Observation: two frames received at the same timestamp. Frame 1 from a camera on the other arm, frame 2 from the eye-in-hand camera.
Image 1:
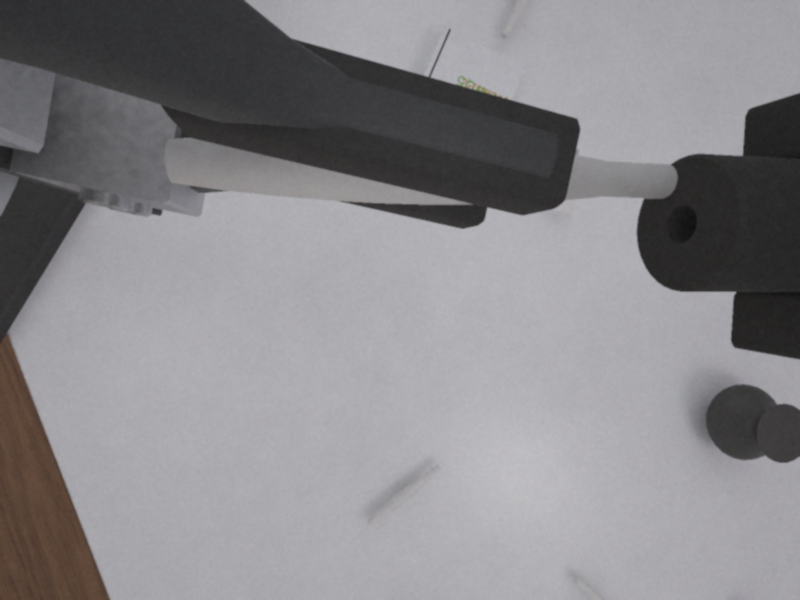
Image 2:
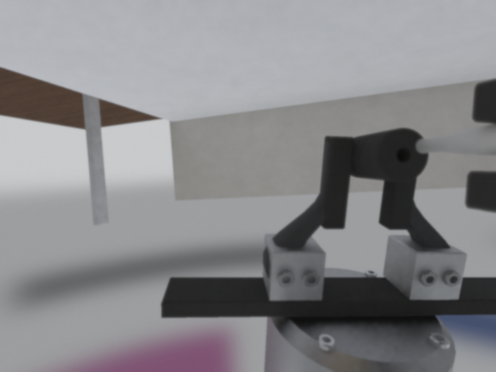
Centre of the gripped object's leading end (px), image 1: (664,181)
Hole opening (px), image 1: (681,224)
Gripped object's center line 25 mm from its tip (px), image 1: (448,172)
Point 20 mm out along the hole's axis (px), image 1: (504,219)
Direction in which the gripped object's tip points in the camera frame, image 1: [0.99, 0.00, 0.16]
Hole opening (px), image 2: (403,155)
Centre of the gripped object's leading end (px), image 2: (422,145)
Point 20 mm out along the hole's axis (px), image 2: (469,152)
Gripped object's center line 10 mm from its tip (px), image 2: (452,143)
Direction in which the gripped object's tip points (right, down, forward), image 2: [-0.06, -0.07, 1.00]
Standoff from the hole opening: 0.1 mm
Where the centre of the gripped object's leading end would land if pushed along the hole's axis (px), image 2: (422,146)
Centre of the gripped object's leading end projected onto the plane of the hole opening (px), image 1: (665,181)

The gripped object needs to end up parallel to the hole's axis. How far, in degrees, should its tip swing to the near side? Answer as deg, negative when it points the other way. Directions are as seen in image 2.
0

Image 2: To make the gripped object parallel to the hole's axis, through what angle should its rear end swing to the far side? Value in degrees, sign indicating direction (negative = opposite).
0

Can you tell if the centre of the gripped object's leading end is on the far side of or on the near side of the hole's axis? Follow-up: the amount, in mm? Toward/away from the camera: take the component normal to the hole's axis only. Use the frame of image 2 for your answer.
5.1 mm to the far side

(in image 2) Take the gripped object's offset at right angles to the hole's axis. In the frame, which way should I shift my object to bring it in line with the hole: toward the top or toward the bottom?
bottom

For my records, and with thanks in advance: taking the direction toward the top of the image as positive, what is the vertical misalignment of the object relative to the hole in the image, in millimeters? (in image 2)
+2.1 mm
